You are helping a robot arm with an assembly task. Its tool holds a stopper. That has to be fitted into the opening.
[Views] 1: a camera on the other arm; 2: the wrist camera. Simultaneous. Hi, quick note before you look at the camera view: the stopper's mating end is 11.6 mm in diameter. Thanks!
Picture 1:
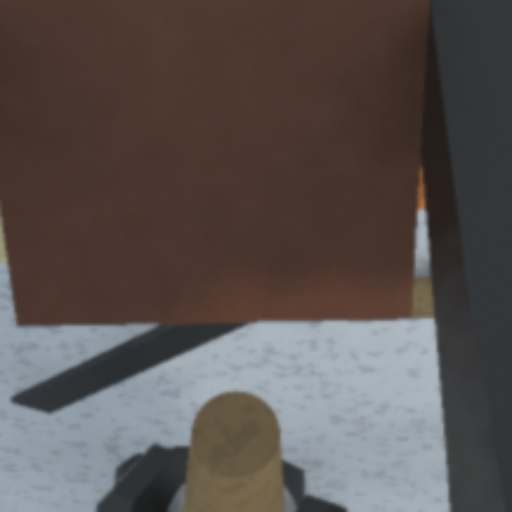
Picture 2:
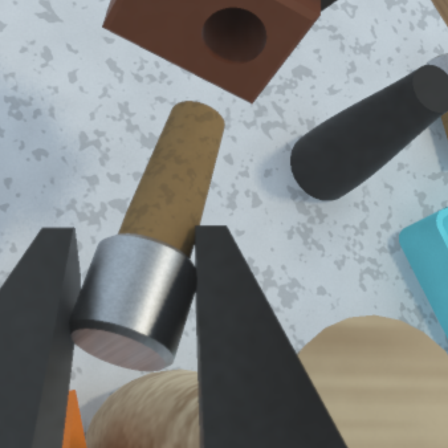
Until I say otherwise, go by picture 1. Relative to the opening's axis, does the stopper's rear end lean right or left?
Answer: left

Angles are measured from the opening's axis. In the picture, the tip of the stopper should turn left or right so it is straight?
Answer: left

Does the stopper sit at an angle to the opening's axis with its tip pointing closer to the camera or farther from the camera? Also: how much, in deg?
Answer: closer, 17 deg

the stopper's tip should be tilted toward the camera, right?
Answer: no

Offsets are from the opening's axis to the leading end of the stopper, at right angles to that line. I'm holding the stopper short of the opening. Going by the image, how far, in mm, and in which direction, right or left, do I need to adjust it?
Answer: 4 mm, right

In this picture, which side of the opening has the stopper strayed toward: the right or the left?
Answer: It has strayed toward the left.

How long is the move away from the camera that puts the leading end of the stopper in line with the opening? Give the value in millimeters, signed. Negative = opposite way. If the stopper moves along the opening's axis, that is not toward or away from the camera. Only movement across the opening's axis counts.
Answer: 0
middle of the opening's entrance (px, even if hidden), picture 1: x=276, y=238
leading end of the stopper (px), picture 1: x=235, y=433
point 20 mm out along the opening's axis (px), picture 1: x=277, y=385
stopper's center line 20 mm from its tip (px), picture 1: x=233, y=505
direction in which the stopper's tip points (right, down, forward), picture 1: [0.04, -0.66, -0.75]
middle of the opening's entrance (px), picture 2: x=234, y=36
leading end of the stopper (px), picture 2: x=197, y=119
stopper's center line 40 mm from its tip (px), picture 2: x=123, y=336
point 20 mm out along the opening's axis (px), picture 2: x=225, y=102
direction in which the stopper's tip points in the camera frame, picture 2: [0.28, -0.86, 0.42]
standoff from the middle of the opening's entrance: 27 mm
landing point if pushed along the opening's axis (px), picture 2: x=213, y=26
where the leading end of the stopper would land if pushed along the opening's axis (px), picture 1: x=229, y=236

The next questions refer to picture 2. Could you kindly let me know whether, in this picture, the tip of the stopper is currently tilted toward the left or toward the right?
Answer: The tip is tilted toward the right.

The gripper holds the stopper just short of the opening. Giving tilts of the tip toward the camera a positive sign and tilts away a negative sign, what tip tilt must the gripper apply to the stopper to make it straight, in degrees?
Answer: -15°
